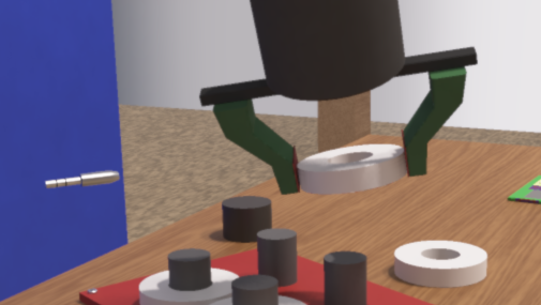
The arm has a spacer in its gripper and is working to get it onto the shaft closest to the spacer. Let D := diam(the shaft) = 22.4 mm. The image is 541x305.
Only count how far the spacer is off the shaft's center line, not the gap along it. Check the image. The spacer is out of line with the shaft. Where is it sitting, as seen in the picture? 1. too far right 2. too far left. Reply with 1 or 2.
1
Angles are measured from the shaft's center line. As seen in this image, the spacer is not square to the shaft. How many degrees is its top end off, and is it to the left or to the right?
8 degrees, to the left
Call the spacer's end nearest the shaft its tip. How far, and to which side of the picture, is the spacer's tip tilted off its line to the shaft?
8° to the right
